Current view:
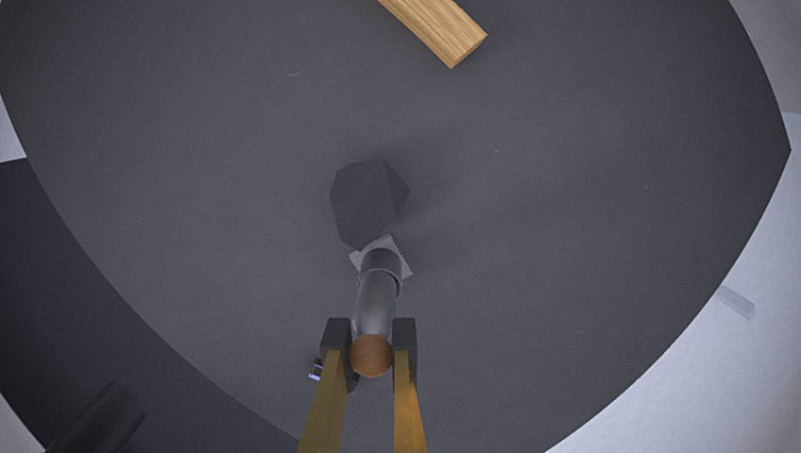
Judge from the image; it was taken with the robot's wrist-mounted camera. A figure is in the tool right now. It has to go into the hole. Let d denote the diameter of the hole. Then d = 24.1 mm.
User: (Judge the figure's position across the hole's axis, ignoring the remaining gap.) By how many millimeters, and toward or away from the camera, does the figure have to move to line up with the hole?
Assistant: 10.1 mm away from the camera.

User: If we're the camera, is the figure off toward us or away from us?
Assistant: toward us

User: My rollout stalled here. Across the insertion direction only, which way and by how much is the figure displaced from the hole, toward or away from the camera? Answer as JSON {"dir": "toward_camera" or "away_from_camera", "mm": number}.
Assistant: {"dir": "toward_camera", "mm": 10.1}
